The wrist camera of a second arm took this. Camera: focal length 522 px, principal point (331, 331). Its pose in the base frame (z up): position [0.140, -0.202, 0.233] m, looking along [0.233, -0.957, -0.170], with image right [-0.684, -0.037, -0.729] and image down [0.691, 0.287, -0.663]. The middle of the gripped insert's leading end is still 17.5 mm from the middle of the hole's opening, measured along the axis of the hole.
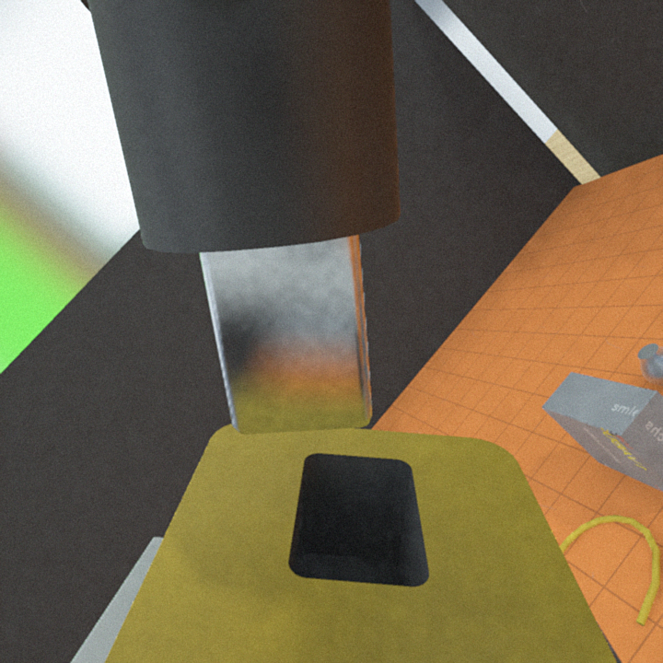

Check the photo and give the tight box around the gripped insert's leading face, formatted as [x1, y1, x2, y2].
[236, 343, 369, 435]

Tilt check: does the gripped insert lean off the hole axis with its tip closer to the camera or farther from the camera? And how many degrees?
1° farther

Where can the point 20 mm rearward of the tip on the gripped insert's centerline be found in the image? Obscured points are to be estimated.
(286, 184)

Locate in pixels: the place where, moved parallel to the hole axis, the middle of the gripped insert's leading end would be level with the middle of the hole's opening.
(303, 517)

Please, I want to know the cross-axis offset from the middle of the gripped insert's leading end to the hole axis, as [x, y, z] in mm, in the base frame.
[-4.2, -2.3, -4.8]

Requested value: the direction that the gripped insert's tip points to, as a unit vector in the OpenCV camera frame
[0.09, 0.93, 0.36]

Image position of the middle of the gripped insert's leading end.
(310, 382)

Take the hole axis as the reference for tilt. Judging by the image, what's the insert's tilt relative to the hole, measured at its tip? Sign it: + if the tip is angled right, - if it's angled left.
9°

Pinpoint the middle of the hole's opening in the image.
(358, 508)

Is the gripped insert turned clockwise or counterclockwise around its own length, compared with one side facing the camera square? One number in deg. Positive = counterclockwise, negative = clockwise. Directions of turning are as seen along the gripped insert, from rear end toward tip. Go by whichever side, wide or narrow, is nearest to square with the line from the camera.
-8

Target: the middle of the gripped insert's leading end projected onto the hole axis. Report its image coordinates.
(371, 377)

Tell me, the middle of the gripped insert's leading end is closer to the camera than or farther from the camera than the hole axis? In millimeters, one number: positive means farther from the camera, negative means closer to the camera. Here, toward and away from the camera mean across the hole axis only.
-2.4

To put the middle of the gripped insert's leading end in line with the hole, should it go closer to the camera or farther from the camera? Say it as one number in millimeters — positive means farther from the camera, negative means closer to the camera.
2.4

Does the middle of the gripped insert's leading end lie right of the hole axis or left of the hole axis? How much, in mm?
6.4 mm left

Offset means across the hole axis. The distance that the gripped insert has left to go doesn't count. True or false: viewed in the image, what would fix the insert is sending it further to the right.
True
